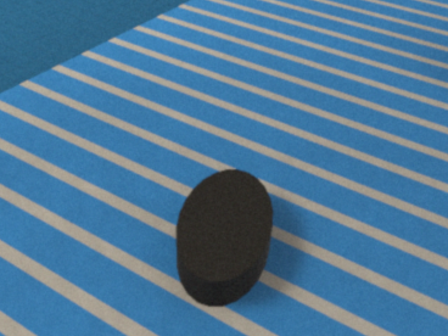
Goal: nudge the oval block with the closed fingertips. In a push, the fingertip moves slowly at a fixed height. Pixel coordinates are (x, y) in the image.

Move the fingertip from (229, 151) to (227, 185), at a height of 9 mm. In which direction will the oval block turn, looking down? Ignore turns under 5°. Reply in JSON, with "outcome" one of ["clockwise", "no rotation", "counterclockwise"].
{"outcome": "no rotation"}
